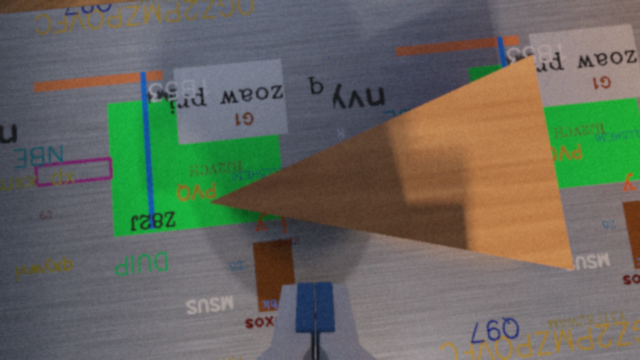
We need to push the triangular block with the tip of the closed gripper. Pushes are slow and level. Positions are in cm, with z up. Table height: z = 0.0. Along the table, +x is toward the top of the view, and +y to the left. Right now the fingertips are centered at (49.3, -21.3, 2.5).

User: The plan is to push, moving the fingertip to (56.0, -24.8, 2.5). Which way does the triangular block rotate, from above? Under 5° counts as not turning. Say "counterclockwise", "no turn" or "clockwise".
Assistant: clockwise

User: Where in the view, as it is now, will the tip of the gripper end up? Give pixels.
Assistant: (407, 116)

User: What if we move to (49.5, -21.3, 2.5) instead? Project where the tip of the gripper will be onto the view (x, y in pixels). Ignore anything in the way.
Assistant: (315, 295)
